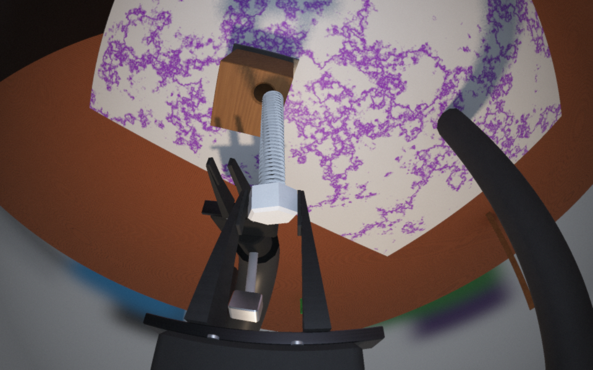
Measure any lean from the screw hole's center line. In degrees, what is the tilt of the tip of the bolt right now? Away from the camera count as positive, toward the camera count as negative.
-19°

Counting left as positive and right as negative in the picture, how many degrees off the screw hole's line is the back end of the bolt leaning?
-9°

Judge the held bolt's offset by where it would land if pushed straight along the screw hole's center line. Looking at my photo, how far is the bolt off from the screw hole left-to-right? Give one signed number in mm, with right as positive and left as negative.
+9.5 mm

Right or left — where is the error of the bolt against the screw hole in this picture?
Right

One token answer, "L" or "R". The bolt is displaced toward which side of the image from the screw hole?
R
